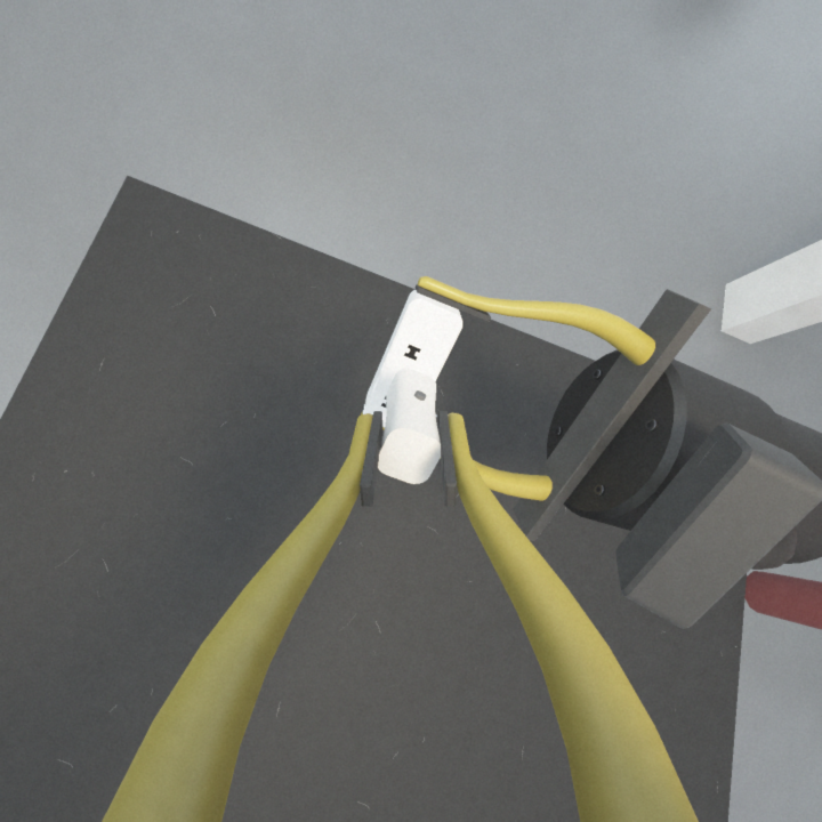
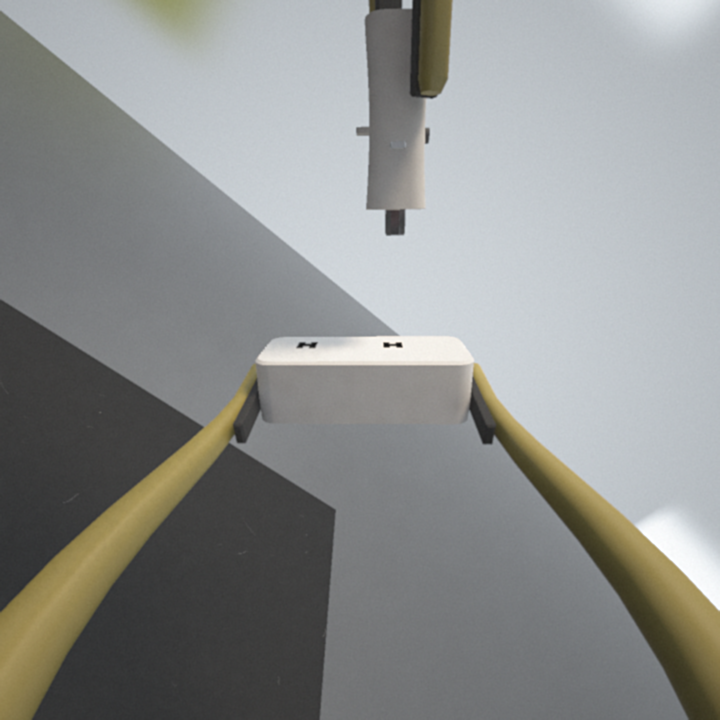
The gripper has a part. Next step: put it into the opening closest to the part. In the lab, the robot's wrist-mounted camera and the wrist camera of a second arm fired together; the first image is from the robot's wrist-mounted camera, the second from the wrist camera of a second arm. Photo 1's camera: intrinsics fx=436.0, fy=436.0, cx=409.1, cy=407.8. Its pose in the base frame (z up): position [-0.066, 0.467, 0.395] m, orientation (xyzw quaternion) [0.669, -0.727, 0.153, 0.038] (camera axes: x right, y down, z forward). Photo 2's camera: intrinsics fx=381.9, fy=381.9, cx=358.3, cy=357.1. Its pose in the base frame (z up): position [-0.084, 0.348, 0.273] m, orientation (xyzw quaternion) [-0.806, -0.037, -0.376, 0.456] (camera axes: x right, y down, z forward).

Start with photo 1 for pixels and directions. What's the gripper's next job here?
It's lined up and straight, so slide it straight in.
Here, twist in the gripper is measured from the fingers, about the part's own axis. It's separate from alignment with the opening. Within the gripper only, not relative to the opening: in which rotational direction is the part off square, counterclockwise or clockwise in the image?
Clockwise
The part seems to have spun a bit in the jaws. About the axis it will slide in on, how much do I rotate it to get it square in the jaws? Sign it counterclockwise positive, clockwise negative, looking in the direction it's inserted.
24°
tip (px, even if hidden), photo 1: (411, 383)
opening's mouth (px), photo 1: (412, 352)
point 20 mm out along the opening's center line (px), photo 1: (411, 374)
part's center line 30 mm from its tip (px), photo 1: (409, 435)
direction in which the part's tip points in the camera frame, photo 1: [0.02, -0.46, 0.89]
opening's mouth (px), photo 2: (392, 344)
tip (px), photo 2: (394, 235)
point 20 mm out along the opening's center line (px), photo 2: (394, 265)
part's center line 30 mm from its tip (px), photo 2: (397, 81)
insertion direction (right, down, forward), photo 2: [0.01, 0.94, 0.35]
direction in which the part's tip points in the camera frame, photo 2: [0.01, 0.94, 0.35]
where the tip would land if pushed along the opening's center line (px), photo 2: (392, 344)
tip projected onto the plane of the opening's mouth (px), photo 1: (412, 352)
